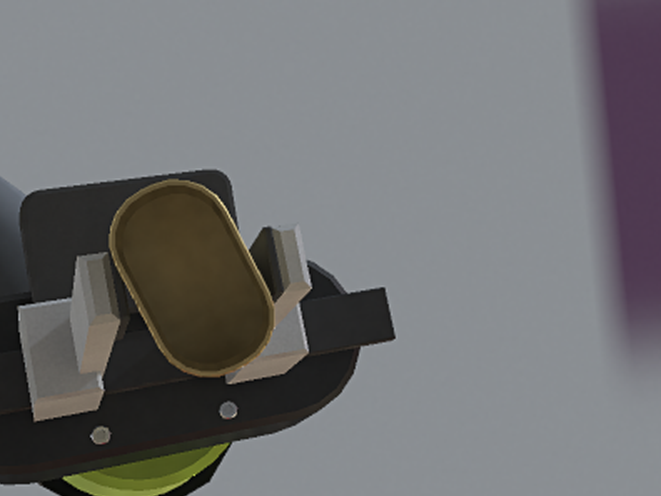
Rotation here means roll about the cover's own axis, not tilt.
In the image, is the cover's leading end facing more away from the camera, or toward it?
Toward

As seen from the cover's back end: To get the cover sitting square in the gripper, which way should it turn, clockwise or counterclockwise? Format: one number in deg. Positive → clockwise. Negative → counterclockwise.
-17.7

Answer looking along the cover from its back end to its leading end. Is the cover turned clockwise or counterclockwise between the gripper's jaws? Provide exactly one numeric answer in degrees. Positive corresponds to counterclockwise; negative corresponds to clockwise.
-17.7

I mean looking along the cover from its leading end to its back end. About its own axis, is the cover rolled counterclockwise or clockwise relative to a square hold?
Counterclockwise

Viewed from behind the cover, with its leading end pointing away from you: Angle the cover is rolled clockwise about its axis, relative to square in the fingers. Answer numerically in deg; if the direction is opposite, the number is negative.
17.7
